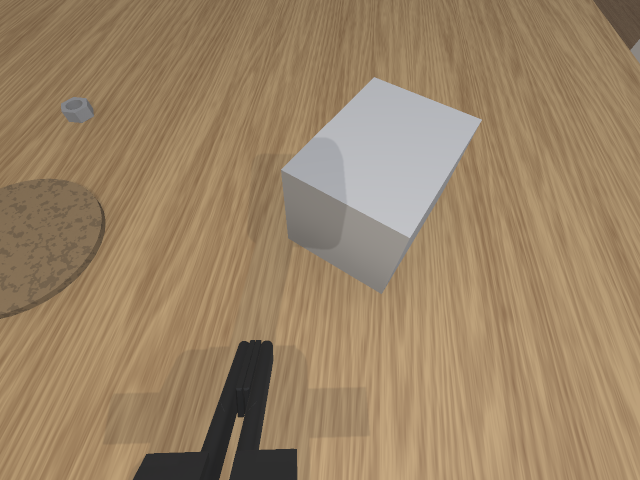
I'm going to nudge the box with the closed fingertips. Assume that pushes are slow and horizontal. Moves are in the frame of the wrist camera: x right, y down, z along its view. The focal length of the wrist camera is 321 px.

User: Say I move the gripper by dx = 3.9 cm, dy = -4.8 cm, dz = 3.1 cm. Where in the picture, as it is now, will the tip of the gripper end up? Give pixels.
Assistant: [348, 232]

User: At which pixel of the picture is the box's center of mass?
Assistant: [377, 183]

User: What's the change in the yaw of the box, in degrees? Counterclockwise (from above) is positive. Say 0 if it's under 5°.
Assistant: 0

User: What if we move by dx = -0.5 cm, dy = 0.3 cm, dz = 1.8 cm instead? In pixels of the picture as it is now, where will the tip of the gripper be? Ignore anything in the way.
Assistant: [253, 344]

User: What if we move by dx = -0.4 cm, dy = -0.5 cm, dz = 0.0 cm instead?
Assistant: [246, 339]

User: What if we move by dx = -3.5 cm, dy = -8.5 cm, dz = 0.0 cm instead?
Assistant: [167, 137]

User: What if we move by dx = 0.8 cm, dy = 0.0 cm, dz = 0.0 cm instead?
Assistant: [276, 351]

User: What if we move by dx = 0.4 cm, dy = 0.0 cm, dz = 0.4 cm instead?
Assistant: [268, 348]
